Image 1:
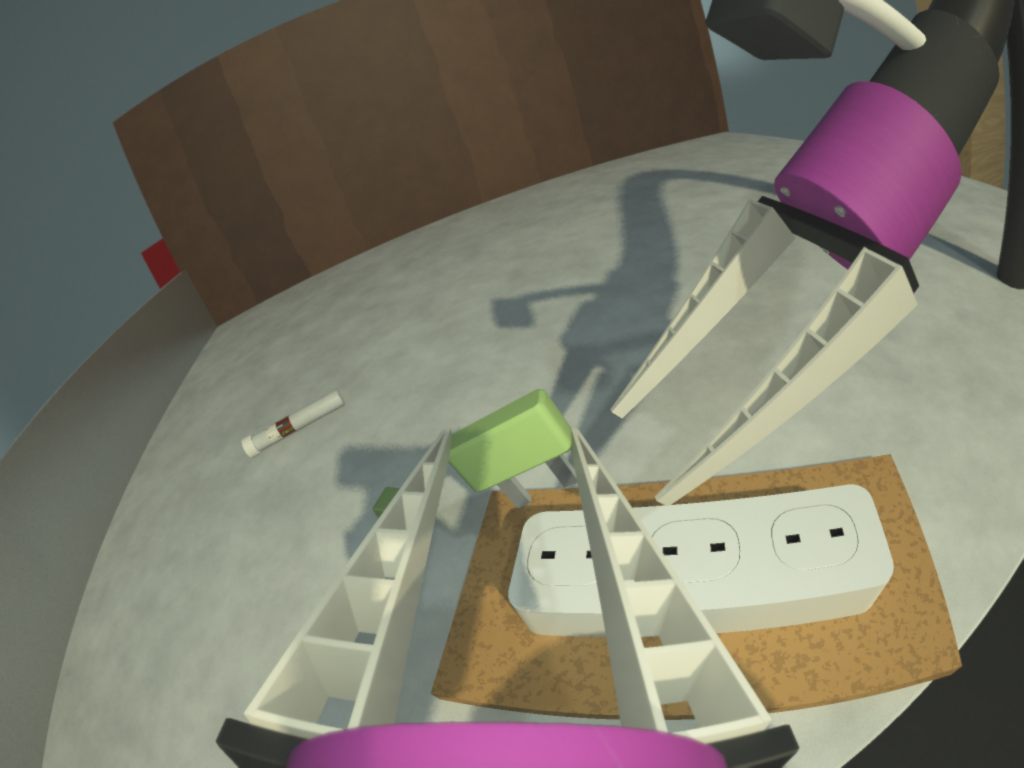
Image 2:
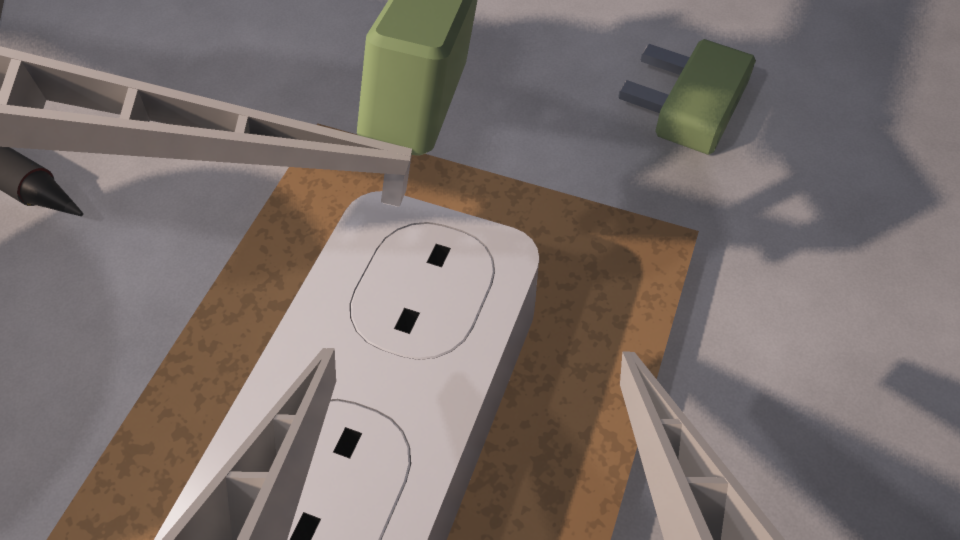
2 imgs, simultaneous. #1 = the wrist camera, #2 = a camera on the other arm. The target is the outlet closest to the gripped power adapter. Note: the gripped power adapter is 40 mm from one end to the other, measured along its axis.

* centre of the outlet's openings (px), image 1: x=570, y=554
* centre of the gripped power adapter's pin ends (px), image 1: x=548, y=492
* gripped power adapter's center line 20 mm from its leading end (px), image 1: x=520, y=458
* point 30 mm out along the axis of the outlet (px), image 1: x=557, y=518
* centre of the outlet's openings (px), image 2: x=423, y=287
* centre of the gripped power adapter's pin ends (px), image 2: x=404, y=170
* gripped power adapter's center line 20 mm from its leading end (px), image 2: x=416, y=89
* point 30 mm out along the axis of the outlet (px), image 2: x=415, y=219
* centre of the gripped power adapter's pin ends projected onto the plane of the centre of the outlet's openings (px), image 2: x=419, y=288
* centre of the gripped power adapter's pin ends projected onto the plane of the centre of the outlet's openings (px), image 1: x=571, y=556
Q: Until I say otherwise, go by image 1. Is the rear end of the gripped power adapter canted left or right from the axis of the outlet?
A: left
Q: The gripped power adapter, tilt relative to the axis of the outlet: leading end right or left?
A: right
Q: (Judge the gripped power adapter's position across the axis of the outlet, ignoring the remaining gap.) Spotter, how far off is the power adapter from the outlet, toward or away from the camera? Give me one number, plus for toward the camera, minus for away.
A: +1 mm
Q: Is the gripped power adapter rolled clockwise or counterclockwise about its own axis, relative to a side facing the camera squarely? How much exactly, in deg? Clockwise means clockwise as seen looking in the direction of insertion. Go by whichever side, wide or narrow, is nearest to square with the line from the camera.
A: clockwise, 26 degrees
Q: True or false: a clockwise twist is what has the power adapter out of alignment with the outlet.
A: False
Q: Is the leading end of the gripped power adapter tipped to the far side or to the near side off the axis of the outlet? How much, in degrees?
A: near side, 12 degrees
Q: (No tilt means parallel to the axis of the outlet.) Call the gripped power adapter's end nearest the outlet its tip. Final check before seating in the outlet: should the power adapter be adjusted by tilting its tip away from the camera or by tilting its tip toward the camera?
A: It should be adjusted by tilting its tip 12° away from the camera.
